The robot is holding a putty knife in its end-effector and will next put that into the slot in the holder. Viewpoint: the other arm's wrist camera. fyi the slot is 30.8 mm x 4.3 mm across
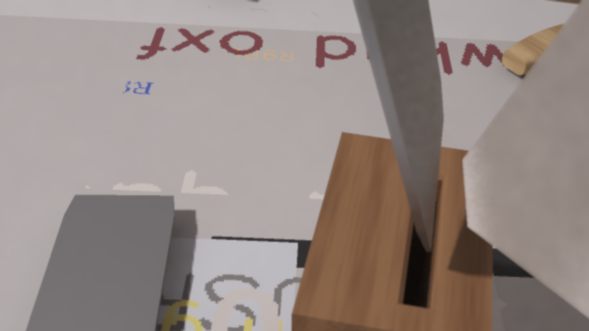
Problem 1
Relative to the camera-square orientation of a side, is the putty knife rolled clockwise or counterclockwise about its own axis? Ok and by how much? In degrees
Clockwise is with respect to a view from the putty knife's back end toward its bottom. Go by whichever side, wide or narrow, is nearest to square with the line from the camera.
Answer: Clockwise, 14°
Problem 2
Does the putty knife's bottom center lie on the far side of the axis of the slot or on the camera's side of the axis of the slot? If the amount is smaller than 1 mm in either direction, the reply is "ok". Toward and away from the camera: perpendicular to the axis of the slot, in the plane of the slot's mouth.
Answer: Far side
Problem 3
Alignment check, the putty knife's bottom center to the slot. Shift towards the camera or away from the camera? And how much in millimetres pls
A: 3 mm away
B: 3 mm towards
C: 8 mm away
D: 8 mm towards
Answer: B
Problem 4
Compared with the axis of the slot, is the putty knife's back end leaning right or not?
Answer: No
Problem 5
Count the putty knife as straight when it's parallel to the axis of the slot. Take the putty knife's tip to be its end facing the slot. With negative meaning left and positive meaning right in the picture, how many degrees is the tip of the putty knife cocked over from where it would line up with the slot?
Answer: 14°
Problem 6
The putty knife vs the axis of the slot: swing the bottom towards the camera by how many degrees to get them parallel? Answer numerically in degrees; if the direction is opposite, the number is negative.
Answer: +17
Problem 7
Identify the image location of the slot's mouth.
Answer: (425, 233)
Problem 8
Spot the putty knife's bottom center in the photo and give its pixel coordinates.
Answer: (435, 181)
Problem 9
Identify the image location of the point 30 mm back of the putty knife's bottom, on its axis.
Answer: (407, 41)
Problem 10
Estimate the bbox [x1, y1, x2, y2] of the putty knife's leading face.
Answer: [426, 120, 443, 249]
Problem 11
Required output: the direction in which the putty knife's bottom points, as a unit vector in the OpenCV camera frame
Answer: [0.25, 0.48, 0.84]
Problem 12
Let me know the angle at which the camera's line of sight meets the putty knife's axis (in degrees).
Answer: 36°
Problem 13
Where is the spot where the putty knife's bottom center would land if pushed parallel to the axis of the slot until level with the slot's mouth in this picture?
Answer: (427, 220)
